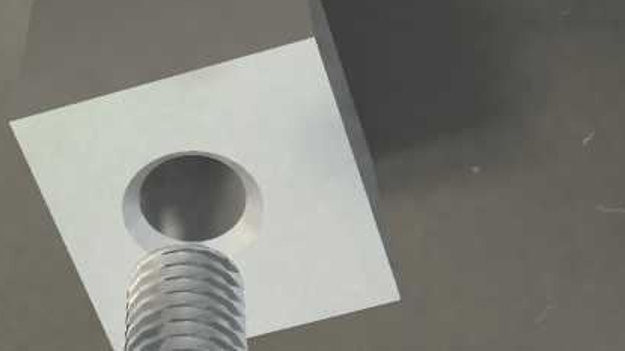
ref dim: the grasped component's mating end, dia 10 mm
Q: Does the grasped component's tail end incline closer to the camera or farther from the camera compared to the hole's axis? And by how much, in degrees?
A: Farther, 1°
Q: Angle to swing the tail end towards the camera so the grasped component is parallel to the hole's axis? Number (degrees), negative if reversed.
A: +1
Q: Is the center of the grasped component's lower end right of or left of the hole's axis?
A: Left
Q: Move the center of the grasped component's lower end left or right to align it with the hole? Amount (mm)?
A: Right, 0.7 mm
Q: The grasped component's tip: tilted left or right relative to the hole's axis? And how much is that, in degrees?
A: 0°
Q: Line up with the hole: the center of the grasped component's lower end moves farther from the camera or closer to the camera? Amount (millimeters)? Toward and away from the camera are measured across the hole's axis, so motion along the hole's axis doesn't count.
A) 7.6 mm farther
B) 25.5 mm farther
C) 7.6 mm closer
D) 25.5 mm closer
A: A
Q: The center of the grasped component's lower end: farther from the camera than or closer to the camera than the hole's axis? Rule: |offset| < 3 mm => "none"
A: Closer
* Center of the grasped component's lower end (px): (185, 286)
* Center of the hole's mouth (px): (192, 209)
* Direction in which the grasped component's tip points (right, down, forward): [0.00, -0.46, 0.89]
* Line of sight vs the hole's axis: 38°
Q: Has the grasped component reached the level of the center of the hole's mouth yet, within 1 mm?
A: No
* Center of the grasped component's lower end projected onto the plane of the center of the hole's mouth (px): (185, 146)
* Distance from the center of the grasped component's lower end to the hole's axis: 7.6 mm
